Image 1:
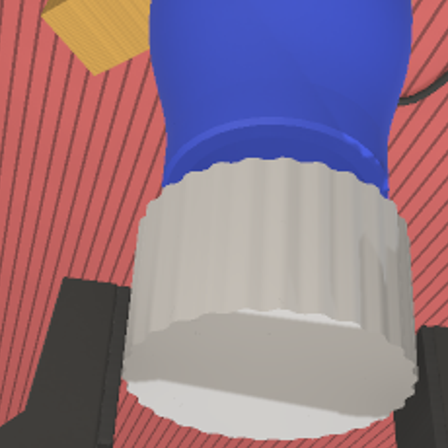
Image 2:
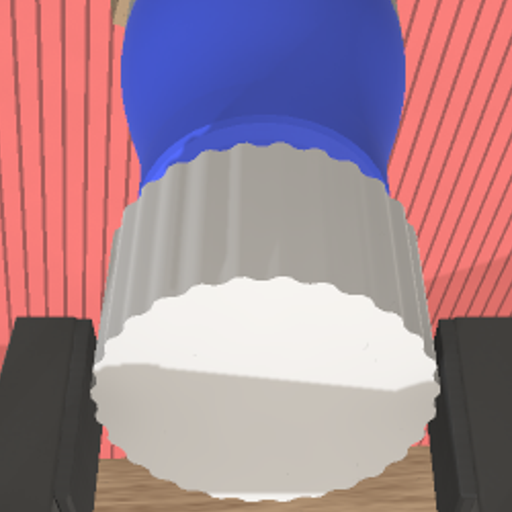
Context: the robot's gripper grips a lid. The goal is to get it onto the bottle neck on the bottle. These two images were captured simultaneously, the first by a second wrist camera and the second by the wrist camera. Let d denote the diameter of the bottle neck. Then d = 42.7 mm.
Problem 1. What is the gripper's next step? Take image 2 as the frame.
It's lined up and straight, so slide it straight on.
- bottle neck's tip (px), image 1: [275, 202]
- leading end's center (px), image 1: [273, 248]
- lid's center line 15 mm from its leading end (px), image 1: [271, 319]
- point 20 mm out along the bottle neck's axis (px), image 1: [272, 292]
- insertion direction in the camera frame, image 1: [0.03, -0.89, 0.46]
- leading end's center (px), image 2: [264, 271]
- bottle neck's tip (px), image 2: [264, 227]
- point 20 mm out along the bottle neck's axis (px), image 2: [264, 312]
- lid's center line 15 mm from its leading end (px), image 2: [265, 339]
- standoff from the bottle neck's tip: 10.6 mm
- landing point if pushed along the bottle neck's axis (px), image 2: [264, 227]
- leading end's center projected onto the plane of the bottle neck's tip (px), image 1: [274, 202]
